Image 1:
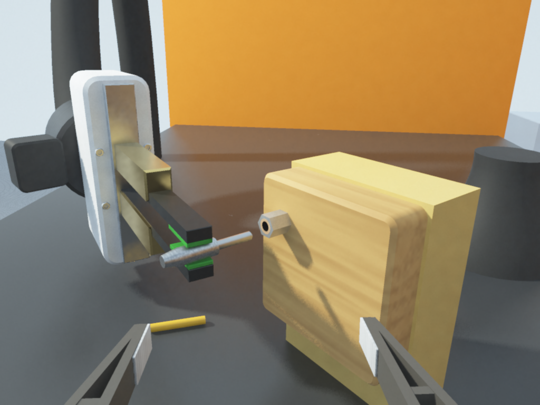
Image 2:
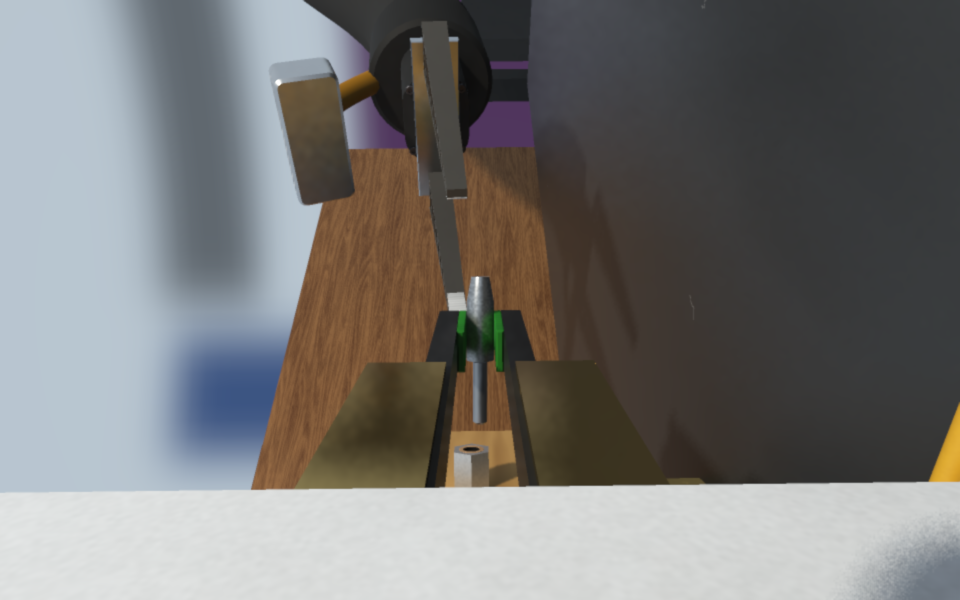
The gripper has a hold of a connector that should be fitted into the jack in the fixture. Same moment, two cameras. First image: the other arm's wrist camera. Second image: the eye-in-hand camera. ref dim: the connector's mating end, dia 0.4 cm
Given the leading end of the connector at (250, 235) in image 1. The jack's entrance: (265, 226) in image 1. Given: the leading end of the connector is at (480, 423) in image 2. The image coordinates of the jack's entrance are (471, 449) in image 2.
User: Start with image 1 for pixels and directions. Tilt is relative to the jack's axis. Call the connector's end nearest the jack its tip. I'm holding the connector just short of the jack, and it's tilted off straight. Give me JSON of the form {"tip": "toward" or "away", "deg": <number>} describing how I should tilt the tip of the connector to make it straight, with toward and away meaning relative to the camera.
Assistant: {"tip": "away", "deg": 2}
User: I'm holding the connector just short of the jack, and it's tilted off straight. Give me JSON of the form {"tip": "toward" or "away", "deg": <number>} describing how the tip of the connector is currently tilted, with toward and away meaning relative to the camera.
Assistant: {"tip": "toward", "deg": 2}
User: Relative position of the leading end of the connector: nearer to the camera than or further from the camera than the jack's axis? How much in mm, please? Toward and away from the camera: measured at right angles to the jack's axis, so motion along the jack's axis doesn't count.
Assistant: Further, 1.8 mm
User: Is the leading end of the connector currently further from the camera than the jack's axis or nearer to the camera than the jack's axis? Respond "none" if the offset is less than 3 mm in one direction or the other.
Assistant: none
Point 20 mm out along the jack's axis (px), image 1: (227, 237)
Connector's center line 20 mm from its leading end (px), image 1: (210, 247)
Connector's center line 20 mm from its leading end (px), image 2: (480, 352)
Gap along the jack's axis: 7.6 mm
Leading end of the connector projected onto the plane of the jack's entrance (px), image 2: (480, 449)
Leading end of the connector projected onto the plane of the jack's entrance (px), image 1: (264, 231)
